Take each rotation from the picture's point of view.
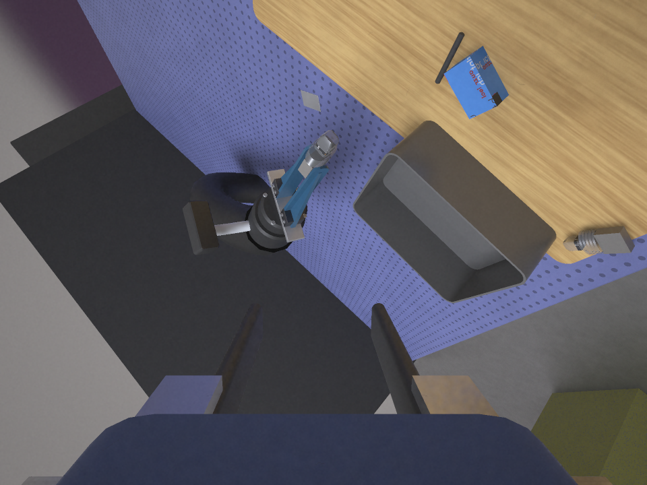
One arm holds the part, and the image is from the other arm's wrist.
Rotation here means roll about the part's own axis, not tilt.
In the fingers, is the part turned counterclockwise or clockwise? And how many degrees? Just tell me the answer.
26° counterclockwise
